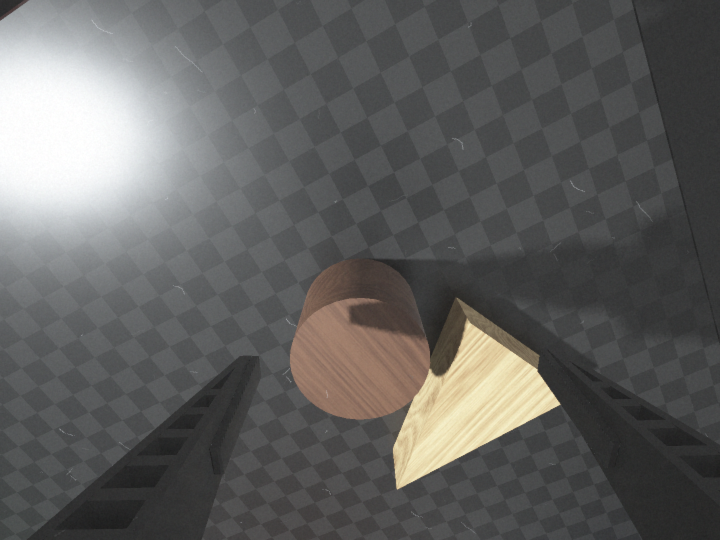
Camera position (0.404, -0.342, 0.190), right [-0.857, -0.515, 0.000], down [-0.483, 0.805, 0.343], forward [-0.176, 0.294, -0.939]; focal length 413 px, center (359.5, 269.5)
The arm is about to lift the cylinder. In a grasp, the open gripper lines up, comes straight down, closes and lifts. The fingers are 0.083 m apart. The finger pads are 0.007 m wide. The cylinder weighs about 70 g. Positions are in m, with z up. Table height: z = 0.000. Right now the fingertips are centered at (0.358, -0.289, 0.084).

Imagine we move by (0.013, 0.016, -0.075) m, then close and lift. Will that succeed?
Yes

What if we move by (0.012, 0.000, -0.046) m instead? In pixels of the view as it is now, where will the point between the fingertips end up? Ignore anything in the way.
(362, 284)

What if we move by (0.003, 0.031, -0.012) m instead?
(339, 405)
